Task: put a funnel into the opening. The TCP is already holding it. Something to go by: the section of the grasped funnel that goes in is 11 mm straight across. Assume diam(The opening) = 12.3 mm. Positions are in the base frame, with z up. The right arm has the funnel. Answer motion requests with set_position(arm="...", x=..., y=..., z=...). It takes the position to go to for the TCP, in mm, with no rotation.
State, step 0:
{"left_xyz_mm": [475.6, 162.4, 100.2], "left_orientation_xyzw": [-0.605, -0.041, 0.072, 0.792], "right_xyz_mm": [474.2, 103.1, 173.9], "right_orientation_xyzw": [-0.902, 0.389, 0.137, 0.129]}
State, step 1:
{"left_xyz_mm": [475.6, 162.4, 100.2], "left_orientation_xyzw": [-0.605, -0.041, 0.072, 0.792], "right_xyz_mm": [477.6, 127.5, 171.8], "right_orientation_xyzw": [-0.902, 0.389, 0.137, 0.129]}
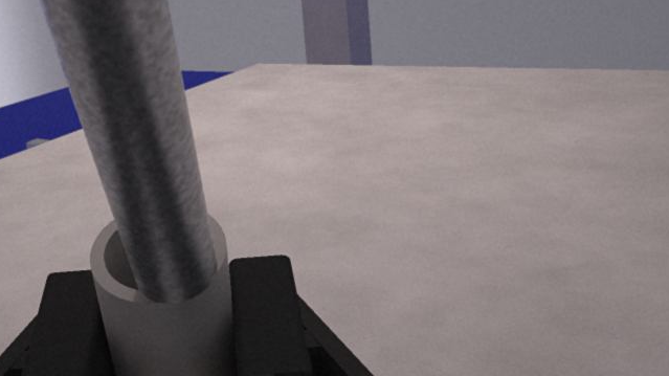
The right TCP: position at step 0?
[474.2, 103.1, 173.9]
